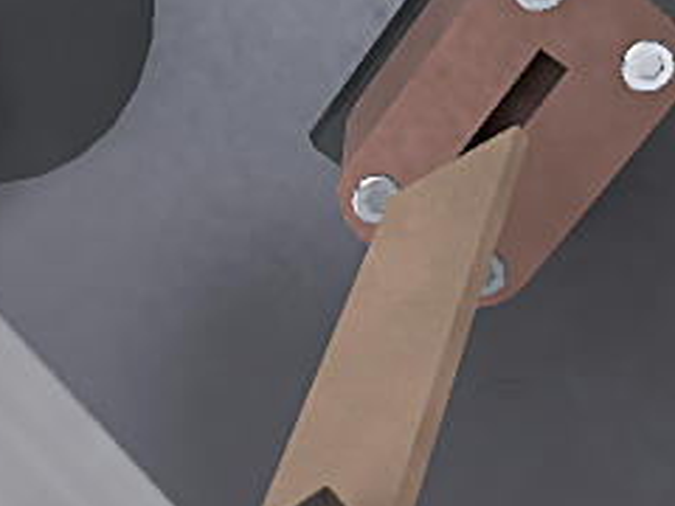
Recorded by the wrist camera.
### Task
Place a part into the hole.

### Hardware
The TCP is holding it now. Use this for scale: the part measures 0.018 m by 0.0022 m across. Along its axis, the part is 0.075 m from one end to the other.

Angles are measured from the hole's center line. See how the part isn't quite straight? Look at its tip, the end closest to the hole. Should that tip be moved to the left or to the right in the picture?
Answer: Left
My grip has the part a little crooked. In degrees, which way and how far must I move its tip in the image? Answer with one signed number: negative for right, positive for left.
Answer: 12°
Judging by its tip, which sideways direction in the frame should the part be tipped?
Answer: Left
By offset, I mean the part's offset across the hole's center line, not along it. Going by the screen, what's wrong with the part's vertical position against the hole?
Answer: It's low
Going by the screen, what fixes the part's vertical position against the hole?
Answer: Bring it higher
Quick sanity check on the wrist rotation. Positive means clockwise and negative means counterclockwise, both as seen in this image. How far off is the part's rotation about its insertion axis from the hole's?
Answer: 18°
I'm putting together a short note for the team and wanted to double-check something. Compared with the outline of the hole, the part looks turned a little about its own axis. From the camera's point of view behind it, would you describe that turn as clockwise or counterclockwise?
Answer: Clockwise
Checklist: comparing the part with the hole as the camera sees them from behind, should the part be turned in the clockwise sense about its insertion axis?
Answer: No
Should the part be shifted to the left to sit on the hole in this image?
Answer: No
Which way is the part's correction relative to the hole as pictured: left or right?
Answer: Right
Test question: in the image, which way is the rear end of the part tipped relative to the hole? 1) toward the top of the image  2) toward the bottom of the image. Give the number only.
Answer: 2
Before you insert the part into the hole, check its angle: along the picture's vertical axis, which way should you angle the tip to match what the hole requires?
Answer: Down
